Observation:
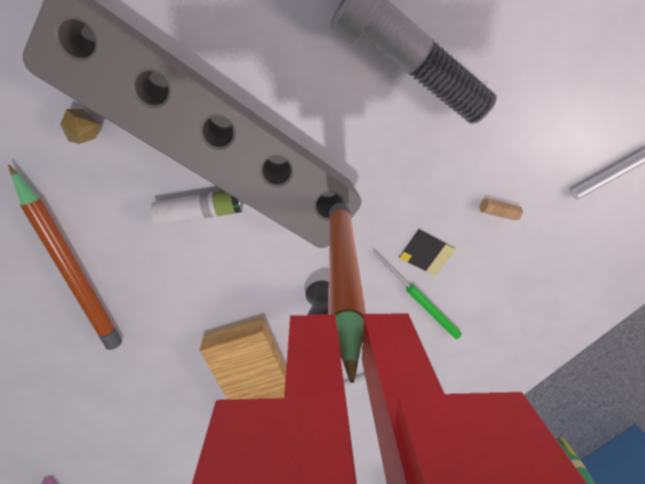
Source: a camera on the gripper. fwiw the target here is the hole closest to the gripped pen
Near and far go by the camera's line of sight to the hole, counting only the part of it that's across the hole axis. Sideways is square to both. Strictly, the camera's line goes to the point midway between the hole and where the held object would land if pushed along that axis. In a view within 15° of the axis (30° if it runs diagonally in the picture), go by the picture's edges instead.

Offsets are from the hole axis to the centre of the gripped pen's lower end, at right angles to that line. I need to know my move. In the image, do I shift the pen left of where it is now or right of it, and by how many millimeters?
Left of it, 4.2 mm
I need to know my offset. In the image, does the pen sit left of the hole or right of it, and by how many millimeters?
Right of it, 4.2 mm
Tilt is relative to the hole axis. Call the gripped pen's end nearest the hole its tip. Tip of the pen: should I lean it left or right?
Left.
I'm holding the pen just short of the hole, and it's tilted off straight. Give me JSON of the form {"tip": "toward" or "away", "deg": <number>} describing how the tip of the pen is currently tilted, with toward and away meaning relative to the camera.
{"tip": "away", "deg": 6}
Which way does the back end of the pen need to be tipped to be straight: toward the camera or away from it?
The back end needs to be tipped away from the camera.
